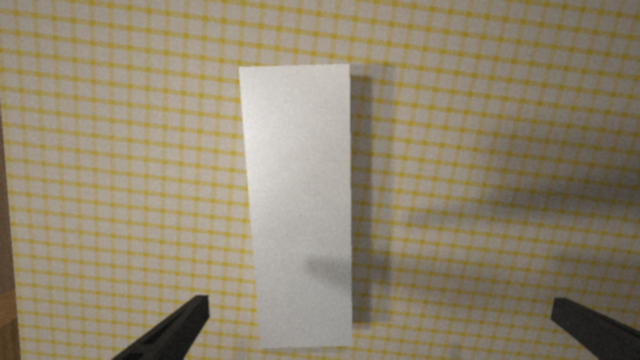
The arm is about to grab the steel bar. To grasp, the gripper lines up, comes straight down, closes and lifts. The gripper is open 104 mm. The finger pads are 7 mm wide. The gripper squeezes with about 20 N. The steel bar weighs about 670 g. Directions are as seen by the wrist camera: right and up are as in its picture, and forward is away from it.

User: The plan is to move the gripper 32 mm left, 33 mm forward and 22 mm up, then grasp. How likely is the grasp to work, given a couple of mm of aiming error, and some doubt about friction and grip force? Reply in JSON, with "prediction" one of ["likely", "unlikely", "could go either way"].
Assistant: {"prediction": "could go either way"}
